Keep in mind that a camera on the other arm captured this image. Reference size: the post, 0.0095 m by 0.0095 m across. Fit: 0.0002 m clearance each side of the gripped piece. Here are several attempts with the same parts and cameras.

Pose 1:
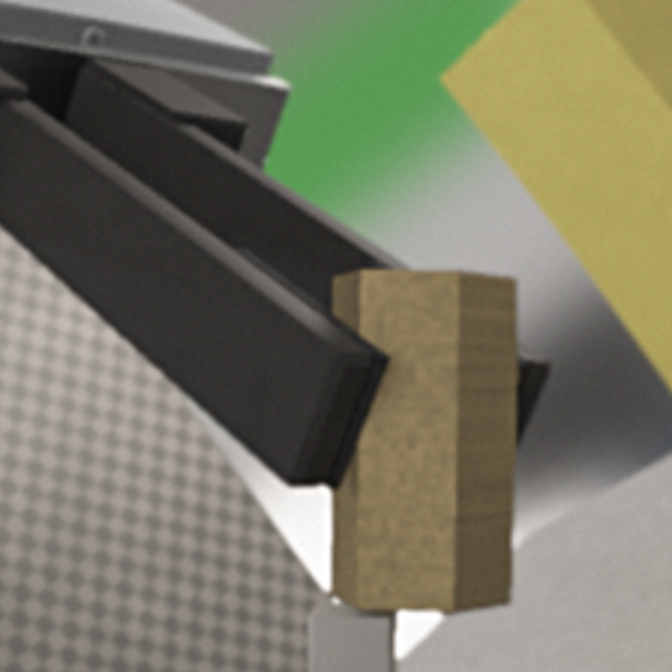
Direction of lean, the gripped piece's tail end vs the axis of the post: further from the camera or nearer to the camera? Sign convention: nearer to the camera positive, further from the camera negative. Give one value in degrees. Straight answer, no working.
-2
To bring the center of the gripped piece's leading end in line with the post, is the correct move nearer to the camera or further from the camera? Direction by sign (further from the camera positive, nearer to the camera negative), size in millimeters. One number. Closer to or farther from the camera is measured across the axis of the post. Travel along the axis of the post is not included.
-3
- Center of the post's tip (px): (355, 609)
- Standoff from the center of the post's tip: 1 mm

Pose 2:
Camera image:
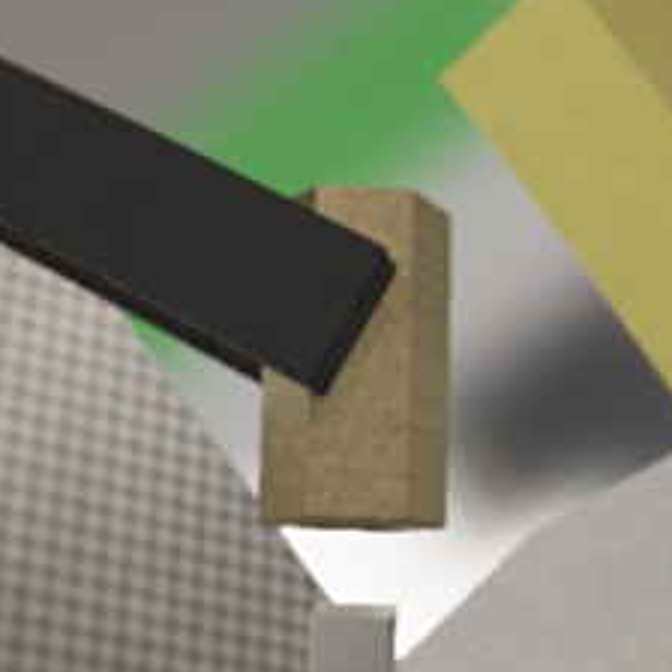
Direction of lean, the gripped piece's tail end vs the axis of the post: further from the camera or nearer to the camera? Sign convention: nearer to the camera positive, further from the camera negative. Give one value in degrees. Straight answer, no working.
-12
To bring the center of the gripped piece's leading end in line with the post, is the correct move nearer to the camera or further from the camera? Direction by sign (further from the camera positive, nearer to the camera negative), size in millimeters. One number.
-1
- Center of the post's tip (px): (355, 609)
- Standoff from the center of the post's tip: 9 mm
